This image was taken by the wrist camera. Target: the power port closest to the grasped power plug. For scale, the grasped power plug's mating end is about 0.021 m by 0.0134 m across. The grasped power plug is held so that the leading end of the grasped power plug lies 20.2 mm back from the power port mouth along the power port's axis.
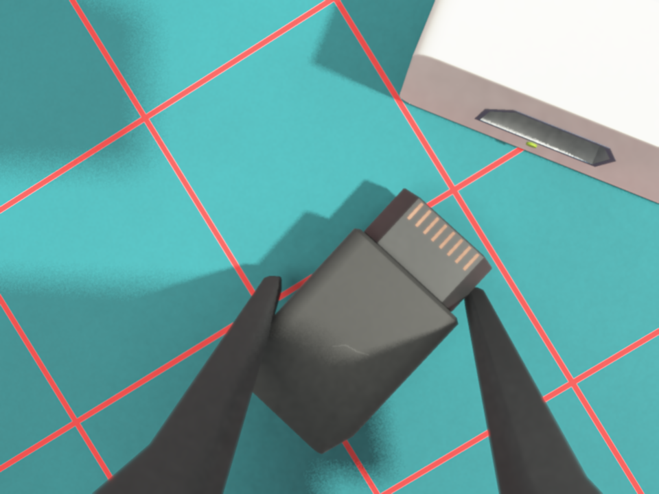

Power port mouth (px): (547, 136)
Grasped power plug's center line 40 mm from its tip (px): (296, 390)
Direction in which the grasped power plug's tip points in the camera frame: [0.68, -0.74, -0.04]
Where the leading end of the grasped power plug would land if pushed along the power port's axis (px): (491, 121)
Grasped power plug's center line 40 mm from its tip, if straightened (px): (362, 433)
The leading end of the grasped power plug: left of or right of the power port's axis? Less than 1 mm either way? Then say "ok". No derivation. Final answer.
Left
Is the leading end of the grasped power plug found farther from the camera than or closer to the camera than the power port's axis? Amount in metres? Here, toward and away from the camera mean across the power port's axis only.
Farther, 0.0038 m
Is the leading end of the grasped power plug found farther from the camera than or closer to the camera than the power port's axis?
Farther
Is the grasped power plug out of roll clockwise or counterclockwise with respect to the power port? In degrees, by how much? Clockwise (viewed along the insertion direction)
Counterclockwise, 2°
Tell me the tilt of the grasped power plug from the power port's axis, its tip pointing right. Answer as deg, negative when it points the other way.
20
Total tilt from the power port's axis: 20°
